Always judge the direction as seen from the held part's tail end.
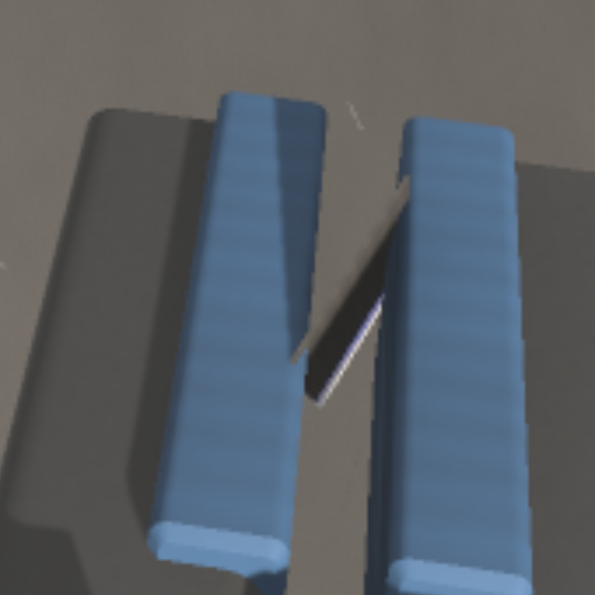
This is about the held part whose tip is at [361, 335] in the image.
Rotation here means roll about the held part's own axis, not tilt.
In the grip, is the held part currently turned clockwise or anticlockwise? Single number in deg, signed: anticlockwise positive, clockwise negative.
-29
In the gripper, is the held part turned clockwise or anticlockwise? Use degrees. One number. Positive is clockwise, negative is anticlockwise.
29
